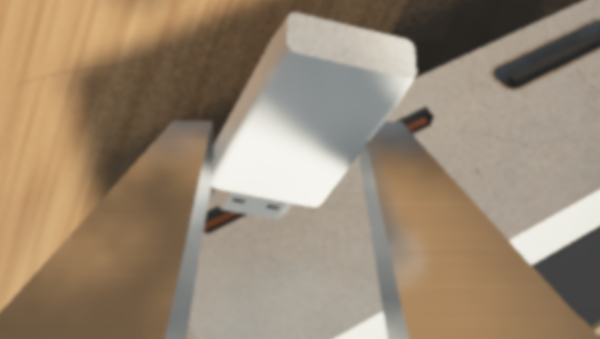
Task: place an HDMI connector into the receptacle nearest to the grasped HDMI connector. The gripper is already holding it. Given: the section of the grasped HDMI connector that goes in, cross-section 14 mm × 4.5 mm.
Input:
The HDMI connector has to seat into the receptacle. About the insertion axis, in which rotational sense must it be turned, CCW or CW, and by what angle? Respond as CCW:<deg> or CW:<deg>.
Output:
CCW:31

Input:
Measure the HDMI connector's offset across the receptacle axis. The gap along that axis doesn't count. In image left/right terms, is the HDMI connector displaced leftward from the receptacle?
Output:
No

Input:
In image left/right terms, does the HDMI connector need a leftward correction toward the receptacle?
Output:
Yes

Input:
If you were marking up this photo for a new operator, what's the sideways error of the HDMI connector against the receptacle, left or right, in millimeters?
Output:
Right, 4.3 mm

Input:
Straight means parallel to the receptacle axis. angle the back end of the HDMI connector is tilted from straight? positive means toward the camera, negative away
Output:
+11°

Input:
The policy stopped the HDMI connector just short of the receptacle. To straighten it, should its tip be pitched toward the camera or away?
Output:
Its tip should be pitched toward the camera.

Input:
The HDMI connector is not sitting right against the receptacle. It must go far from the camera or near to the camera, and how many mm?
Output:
Far from the camera, by 8.1 mm.

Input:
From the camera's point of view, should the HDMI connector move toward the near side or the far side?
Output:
Toward the far side.

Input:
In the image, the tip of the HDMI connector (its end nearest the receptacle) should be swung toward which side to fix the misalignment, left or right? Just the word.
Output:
right

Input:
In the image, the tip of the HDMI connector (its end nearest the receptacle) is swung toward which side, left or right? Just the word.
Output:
left

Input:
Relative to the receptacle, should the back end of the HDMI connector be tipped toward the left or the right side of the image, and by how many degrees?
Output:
Toward the left side, 19 degrees
